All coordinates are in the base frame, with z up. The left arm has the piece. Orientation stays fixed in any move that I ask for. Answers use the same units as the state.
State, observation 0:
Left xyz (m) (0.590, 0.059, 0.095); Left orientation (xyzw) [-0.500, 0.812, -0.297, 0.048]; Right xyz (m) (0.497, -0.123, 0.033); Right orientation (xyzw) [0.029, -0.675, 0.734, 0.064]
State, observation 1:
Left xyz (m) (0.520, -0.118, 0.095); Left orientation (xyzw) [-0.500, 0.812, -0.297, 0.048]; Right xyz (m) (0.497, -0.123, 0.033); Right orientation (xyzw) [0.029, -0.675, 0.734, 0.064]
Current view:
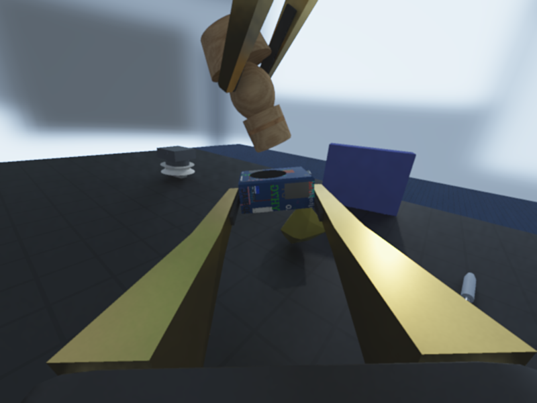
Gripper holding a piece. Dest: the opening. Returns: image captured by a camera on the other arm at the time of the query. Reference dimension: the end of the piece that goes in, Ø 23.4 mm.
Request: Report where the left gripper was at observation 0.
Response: (0.590, 0.059, 0.095)
